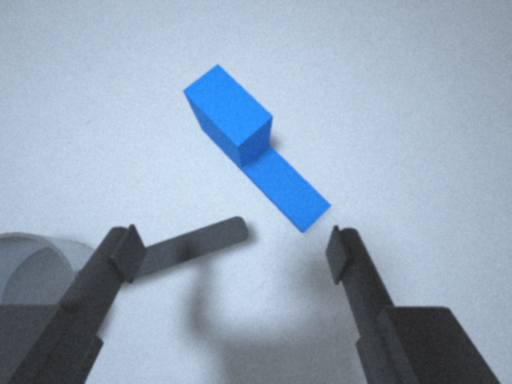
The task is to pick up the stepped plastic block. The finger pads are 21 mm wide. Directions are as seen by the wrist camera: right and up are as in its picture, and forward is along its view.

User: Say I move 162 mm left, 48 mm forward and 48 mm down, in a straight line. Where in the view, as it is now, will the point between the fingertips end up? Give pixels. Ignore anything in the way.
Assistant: (20, 289)

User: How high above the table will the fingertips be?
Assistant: 59 mm

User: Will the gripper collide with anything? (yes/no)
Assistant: no
